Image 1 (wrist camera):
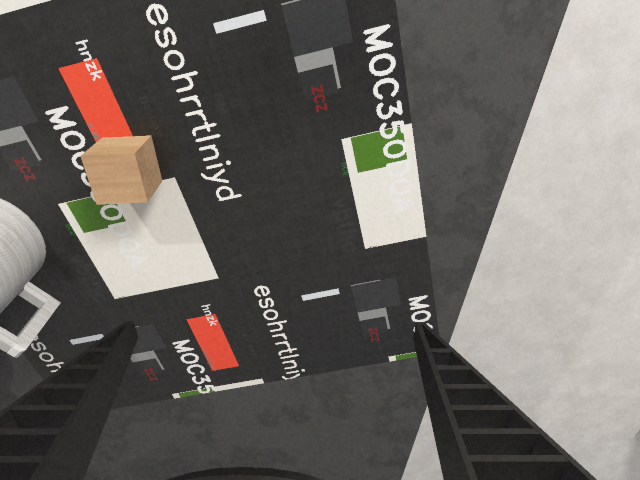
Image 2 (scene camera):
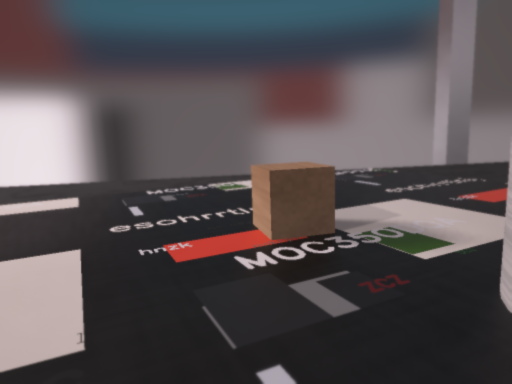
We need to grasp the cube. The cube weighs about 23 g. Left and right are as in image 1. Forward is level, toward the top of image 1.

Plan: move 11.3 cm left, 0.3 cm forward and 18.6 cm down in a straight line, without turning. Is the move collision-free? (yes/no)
no
